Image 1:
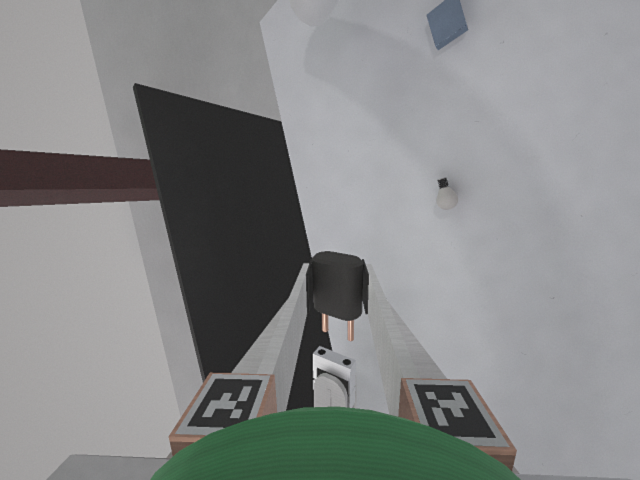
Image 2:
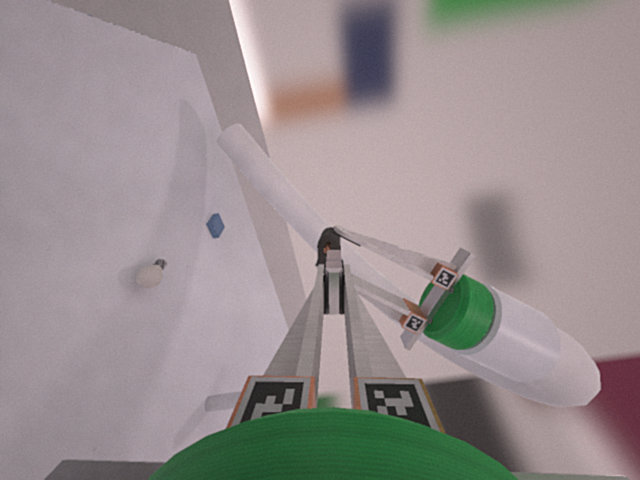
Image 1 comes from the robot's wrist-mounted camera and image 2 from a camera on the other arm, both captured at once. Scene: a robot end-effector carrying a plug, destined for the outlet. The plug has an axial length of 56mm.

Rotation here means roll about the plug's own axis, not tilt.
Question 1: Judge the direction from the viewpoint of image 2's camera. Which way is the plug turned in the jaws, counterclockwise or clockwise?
counterclockwise

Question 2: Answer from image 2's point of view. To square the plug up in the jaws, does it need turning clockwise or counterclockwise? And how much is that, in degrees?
clockwise, 28°

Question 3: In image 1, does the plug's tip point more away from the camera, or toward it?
away

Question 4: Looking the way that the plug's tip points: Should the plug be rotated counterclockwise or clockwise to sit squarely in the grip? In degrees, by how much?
counterclockwise, 28°

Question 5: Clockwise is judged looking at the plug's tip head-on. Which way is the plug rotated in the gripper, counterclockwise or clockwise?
counterclockwise
